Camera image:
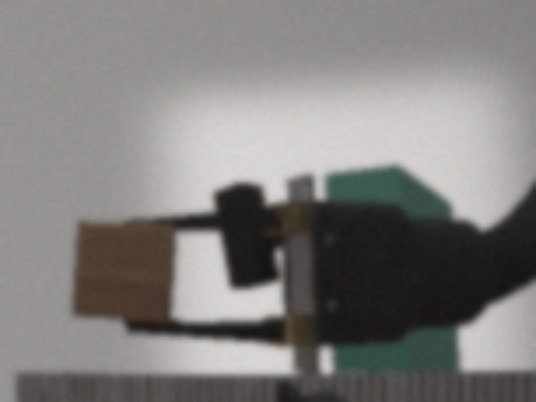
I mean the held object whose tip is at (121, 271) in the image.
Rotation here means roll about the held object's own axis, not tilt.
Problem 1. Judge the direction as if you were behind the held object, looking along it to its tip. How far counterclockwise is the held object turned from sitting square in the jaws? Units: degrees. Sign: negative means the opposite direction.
6
